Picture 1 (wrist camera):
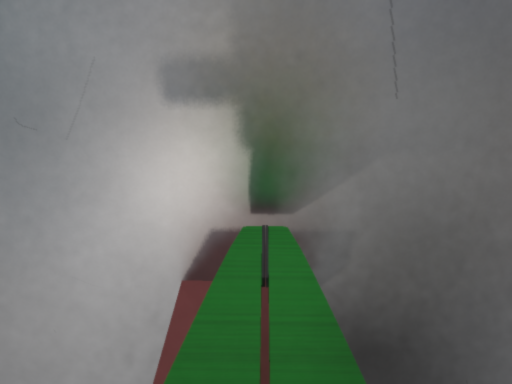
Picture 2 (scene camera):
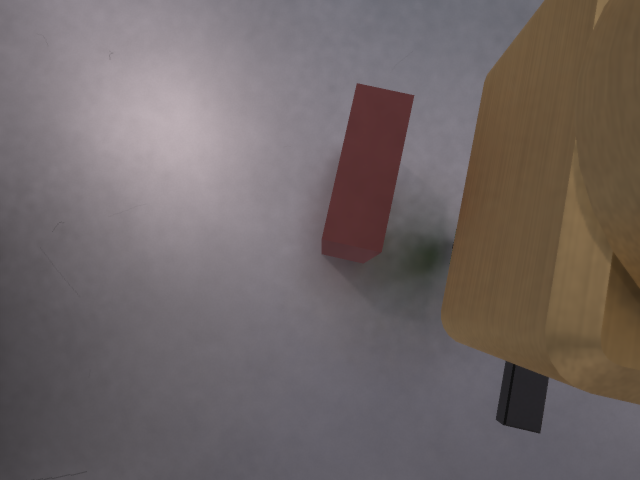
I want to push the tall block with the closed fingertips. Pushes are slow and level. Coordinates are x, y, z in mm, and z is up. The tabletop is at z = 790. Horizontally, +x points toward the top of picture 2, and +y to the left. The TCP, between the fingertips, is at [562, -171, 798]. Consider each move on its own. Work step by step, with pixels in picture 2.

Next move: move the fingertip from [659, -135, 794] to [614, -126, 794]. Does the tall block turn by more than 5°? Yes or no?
Center of mass: [360, 187]
Path: [382, 69] to [366, 150]
The line of the push goes through the center of mass.
That leaves almost no lever to turn it.
Answer: No

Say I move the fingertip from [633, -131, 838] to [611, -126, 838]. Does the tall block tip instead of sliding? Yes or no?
Center of mass: [360, 187]
Path: [386, 72] to [375, 122]
The push is 48 mm up, and the edge of the base is 31 mm past the center of mass.
Tipping takes table friction over about 0.6, and most tables have less.
Answer: No

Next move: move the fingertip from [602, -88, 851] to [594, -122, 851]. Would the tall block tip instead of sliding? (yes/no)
Center of mass: [360, 187]
Path: [283, 132] to [371, 151]
The push is 61 mm up, and the edge of the base is 12 mm past the center of mass.
Tipping takes table friction over about 0.2, and most tables have more.
Answer: yes

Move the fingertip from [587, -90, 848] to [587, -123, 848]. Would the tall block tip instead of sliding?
Center of mass: [360, 187]
Path: [289, 170] to [372, 171]
The push is 58 mm up, and the edge of the base is 13 mm past the center of mass.
Tipping takes table friction over about 0.2, and most tables have more.
Answer: Yes
